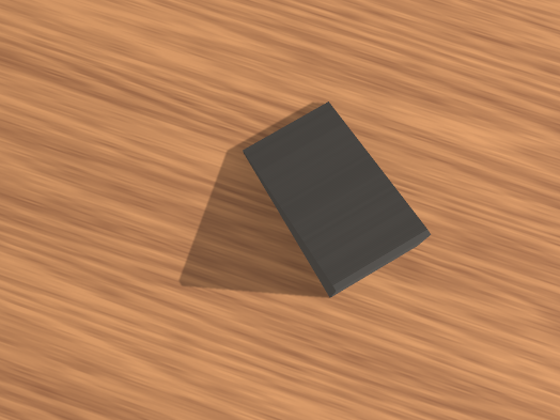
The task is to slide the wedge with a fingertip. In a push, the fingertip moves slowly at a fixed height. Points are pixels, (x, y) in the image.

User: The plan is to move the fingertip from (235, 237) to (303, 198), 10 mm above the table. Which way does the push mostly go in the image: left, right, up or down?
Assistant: right

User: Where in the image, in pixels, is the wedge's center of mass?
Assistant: (343, 213)

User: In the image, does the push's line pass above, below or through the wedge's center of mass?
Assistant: Above it

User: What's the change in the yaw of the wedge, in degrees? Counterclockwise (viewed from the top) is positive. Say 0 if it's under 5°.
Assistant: -15
